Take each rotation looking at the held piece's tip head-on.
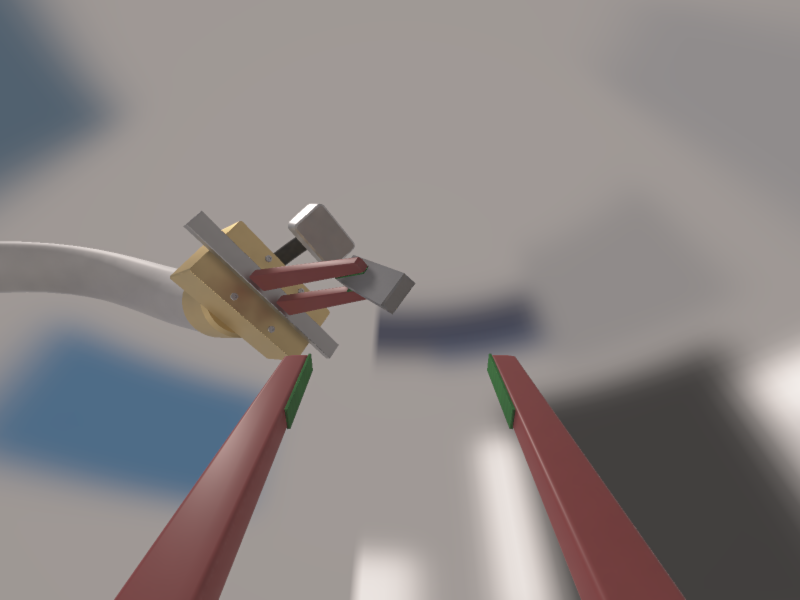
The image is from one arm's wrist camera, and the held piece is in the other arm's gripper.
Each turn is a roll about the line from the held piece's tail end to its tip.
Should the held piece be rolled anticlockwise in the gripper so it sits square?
No
